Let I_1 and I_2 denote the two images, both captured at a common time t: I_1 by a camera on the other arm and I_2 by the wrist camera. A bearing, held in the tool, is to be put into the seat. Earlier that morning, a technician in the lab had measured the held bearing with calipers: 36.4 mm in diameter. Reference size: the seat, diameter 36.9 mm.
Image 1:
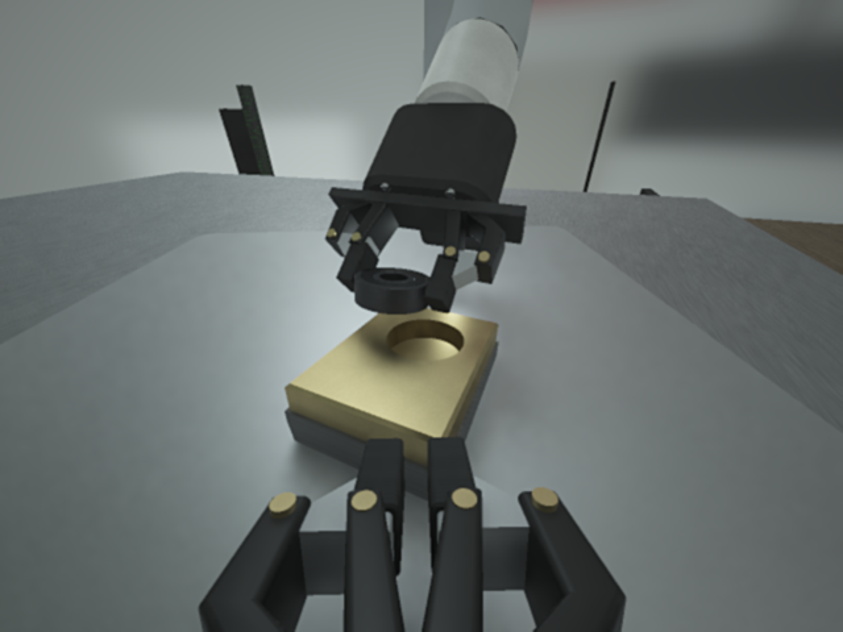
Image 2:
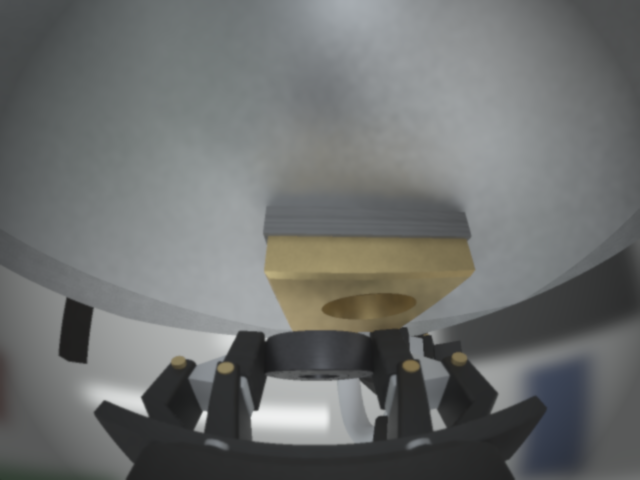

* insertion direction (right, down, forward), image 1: [-0.02, 0.88, 0.47]
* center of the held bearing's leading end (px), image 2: (318, 344)
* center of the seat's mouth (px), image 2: (369, 308)
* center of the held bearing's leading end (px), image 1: (392, 300)
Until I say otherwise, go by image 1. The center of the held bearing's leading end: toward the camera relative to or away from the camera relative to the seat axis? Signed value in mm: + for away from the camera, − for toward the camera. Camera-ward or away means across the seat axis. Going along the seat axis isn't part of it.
11.8
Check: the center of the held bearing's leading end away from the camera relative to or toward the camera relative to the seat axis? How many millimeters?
away, 11.8 mm
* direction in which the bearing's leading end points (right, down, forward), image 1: [-0.08, 0.92, 0.39]
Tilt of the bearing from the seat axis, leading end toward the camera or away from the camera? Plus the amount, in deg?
toward, 5 degrees
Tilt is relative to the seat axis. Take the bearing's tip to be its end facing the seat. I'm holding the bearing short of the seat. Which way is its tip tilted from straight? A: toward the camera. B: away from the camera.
A
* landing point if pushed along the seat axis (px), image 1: (393, 325)
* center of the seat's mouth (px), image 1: (425, 337)
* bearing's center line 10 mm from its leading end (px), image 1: (393, 280)
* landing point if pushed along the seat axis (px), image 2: (318, 306)
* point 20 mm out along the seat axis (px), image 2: (372, 360)
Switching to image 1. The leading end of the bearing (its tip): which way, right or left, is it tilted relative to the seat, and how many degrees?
Left, 3°
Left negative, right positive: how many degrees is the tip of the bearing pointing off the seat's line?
-3°
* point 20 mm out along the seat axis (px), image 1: (426, 299)
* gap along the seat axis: 14.0 mm
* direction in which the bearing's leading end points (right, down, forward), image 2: [-0.02, -0.79, 0.61]
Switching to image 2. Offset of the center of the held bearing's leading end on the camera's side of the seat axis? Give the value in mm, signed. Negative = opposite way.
5.9
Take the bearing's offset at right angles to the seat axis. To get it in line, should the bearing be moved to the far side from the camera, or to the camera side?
To the far side from the camera, 5.9 mm.
